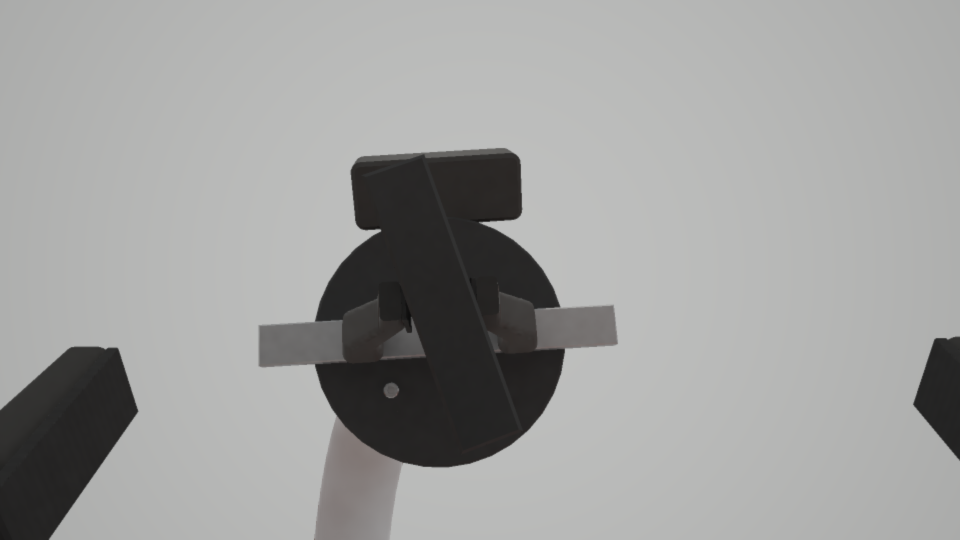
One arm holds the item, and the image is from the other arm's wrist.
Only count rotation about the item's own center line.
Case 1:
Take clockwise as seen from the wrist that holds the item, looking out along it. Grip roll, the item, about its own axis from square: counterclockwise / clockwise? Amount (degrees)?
clockwise, 16.5°
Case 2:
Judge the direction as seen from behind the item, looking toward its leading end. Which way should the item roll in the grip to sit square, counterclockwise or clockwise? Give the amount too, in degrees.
counterclockwise, 16.5°
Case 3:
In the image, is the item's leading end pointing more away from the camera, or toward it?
toward
